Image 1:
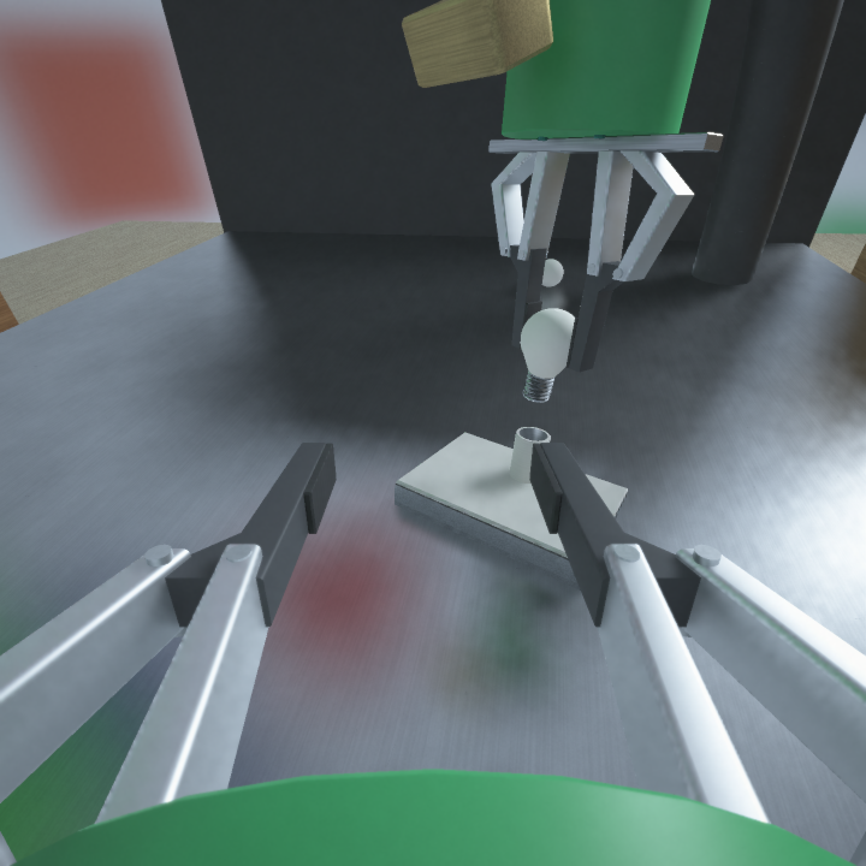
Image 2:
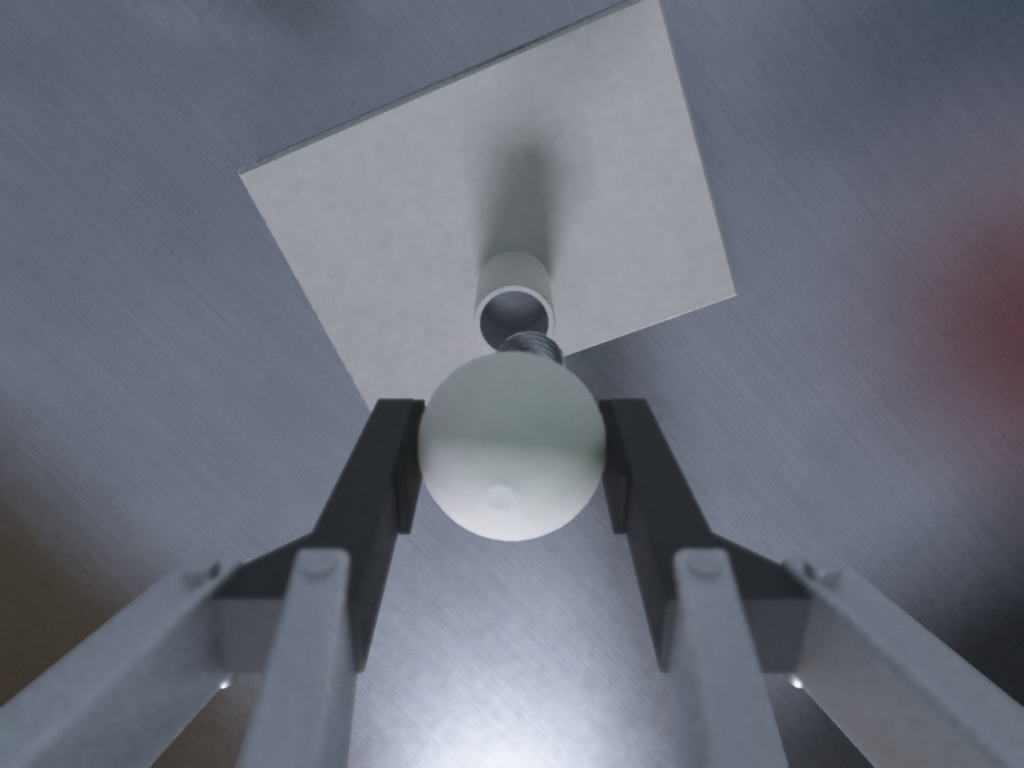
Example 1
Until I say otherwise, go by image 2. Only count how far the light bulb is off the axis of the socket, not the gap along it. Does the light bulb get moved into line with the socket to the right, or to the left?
left
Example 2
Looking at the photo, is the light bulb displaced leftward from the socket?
No
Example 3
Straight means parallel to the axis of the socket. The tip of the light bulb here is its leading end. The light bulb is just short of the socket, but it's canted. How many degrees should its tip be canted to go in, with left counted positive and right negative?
+7°
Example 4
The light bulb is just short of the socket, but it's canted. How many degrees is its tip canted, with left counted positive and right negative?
-7°
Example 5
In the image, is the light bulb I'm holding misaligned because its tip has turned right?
Yes
